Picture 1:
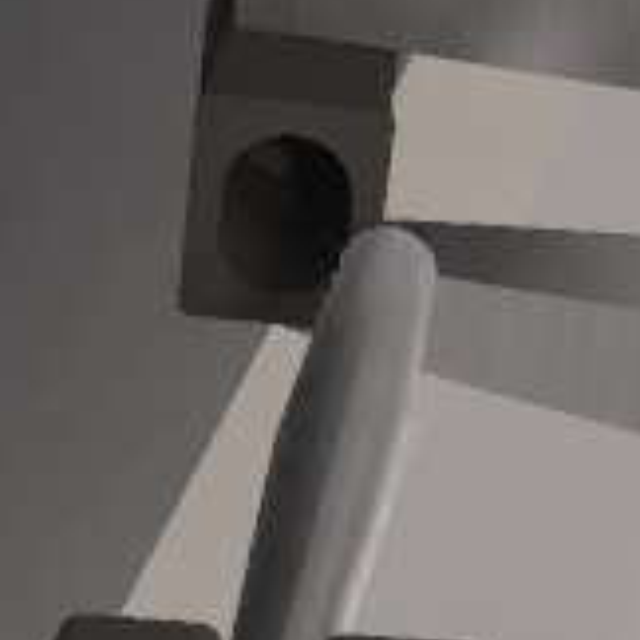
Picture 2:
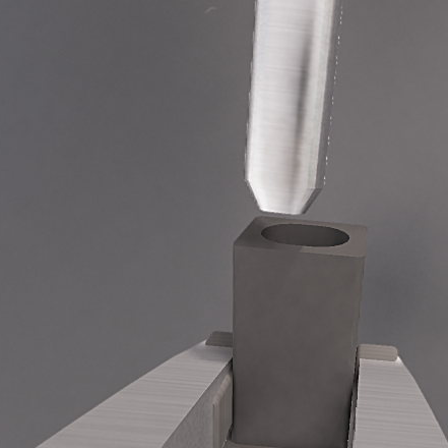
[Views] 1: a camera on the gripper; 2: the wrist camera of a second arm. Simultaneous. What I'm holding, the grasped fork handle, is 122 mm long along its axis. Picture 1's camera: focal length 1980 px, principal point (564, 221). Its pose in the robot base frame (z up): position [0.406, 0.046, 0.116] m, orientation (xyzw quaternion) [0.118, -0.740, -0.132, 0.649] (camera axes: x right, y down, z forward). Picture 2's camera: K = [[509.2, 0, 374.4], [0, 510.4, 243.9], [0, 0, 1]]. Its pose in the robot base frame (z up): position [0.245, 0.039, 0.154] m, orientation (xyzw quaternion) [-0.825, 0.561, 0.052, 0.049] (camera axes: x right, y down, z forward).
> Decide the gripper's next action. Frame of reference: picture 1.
Swing the grasped fork handle's tail end 6 deg to the right and 2 deg further from the camera, pivoting on its leading end. Roll it 5 deg anticlockwise, as seen from its tail end. Move the grasped fork handle 8.6 mm to the left and 3.4 mm nearer to the camera. Then guide it straight in.
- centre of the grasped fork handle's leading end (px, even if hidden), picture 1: (386, 278)
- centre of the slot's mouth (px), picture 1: (285, 215)
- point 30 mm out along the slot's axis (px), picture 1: (273, 345)
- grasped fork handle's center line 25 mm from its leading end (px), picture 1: (358, 382)
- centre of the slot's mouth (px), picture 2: (305, 234)
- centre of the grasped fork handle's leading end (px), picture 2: (281, 209)
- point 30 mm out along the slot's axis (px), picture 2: (315, 39)
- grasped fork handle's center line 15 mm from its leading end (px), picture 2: (290, 102)
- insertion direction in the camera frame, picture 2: [-0.09, 0.94, 0.32]
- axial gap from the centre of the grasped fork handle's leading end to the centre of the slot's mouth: 6.3 mm
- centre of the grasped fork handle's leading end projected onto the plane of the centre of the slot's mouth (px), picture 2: (280, 251)
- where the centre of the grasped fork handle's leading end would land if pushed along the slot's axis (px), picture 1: (385, 253)
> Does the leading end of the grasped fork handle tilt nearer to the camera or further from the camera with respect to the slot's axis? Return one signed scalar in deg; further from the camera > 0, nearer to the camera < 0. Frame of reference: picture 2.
-6
